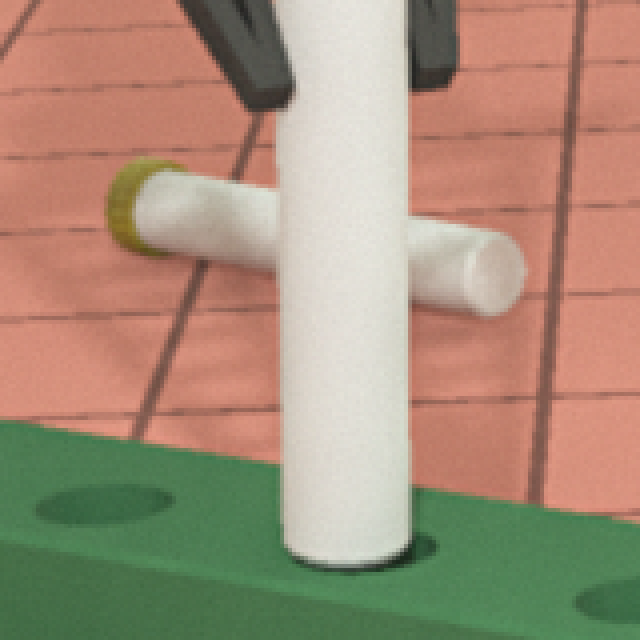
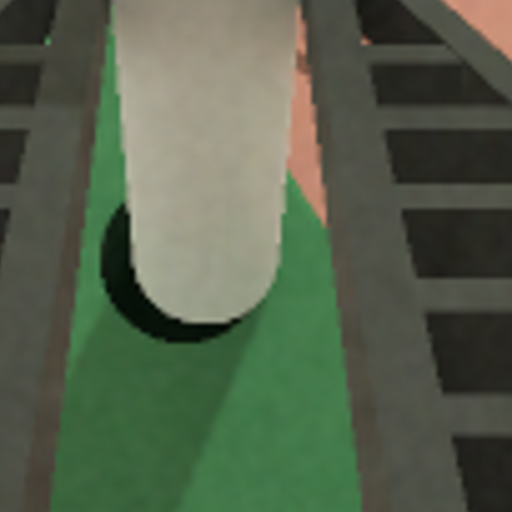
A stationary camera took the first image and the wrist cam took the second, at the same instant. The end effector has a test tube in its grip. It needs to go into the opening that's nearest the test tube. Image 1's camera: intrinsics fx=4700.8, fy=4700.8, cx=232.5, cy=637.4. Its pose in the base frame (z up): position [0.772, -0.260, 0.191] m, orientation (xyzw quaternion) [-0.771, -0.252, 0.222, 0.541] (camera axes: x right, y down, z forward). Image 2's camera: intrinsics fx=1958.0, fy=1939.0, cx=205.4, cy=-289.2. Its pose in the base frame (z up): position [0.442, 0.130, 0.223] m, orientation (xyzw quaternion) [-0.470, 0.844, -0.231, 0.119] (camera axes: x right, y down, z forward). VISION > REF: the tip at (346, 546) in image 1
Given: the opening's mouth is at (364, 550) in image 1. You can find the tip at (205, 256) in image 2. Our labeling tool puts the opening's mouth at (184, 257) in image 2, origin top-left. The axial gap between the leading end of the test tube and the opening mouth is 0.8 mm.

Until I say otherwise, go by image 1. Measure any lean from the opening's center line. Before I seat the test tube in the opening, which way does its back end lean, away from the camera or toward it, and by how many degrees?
Toward the camera, by 5 degrees.
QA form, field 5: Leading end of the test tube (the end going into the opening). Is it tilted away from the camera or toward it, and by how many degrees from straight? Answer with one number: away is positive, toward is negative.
5°
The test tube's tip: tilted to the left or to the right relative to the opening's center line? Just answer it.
Left
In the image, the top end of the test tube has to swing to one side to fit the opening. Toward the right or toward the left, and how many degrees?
Toward the left, 3°
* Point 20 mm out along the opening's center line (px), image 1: (353, 364)
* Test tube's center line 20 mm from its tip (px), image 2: (205, 170)
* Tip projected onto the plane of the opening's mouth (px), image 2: (205, 258)
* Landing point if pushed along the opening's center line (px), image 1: (346, 553)
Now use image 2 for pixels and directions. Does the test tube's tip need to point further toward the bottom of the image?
No
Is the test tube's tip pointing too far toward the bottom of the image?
Yes
